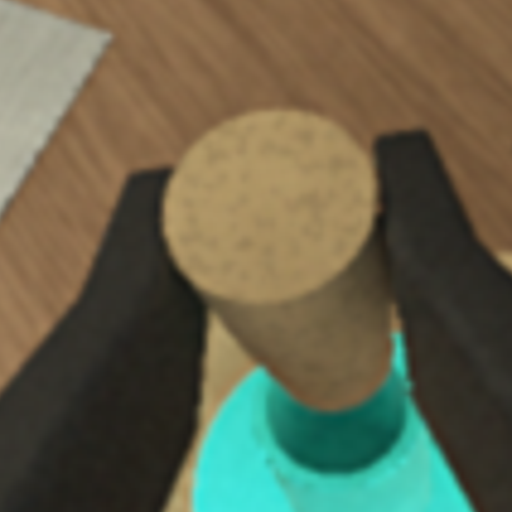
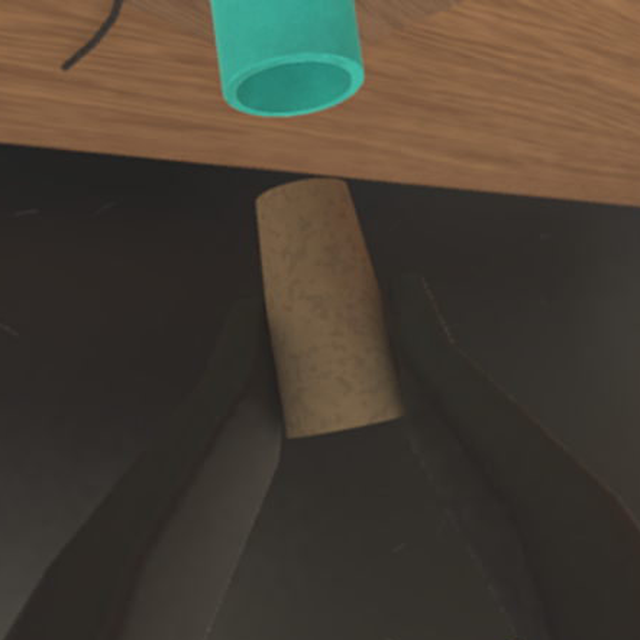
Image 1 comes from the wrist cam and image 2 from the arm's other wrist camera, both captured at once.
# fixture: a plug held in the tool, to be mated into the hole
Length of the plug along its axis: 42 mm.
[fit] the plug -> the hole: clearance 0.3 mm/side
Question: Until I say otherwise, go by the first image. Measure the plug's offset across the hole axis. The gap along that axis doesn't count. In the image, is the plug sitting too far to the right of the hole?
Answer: Yes

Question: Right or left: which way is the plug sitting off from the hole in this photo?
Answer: right

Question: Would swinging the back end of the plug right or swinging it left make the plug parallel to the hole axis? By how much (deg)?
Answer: Right, 3°

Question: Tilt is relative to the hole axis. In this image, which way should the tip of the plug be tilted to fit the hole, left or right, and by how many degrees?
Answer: Left, 3 degrees

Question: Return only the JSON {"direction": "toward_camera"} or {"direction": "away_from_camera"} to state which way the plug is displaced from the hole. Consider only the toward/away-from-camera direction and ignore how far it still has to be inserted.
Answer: {"direction": "away_from_camera"}

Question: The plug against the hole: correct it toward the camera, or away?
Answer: toward the camera
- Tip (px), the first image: (332, 349)
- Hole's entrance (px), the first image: (336, 405)
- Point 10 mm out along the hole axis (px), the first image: (329, 382)
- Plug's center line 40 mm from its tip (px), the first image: (271, 211)
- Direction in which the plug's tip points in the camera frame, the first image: [0.20, 0.43, 0.88]
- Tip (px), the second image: (301, 194)
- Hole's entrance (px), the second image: (294, 89)
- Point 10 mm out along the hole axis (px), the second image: (301, 143)
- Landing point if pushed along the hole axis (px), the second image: (287, 93)
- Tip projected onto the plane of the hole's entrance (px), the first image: (344, 395)

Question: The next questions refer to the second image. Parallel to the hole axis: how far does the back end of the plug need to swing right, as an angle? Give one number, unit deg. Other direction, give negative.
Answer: -3

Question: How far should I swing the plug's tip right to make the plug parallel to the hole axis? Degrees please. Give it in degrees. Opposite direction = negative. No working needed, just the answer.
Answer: 3
